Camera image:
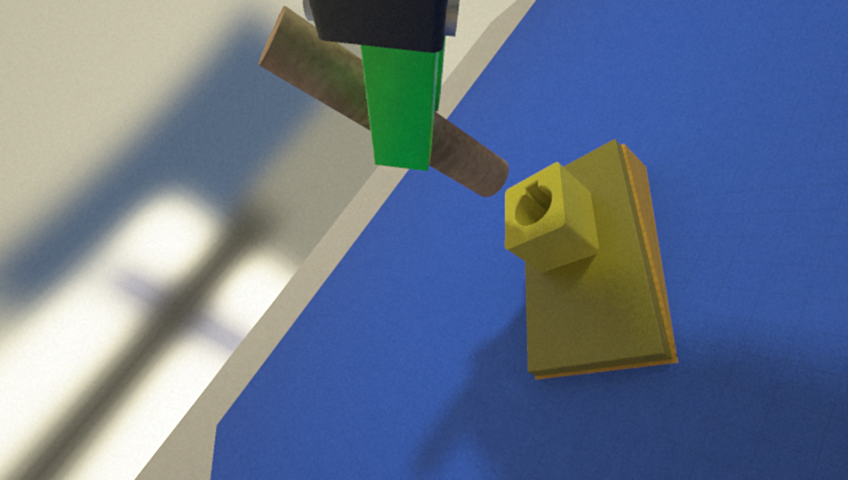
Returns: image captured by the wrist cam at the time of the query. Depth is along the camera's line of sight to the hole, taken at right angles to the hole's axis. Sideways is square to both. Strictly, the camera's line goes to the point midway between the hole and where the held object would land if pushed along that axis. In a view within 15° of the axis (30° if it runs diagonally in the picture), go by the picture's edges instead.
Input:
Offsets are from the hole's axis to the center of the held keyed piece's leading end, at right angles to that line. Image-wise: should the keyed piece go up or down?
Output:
Up

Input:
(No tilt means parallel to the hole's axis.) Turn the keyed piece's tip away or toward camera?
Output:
toward

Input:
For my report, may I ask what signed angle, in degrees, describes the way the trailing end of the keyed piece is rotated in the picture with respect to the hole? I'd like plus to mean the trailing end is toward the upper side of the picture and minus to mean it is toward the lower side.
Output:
-4.0°
